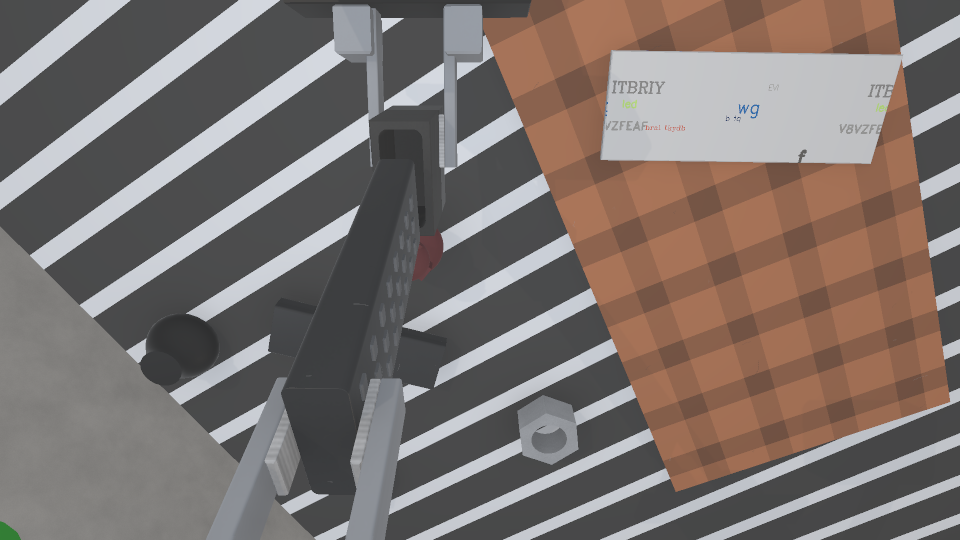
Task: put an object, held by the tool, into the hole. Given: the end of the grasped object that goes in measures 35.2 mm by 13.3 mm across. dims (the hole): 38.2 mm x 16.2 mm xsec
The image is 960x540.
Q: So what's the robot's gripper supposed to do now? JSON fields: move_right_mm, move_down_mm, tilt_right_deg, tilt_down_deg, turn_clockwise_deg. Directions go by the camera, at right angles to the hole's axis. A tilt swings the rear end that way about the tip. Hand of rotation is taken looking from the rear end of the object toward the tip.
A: {"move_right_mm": 0.9, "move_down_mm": -7.5, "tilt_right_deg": -1, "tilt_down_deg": -12, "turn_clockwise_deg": 0}
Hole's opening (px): [402, 180]
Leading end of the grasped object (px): [399, 202]
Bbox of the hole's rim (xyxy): [377, 129, 426, 228]
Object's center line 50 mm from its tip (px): [377, 280]
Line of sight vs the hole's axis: 17°
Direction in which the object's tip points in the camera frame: [0.01, -0.57, 0.82]
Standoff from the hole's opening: 3.8 mm
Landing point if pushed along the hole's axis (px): [401, 200]
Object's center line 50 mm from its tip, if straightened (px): [371, 249]
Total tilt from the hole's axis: 12°
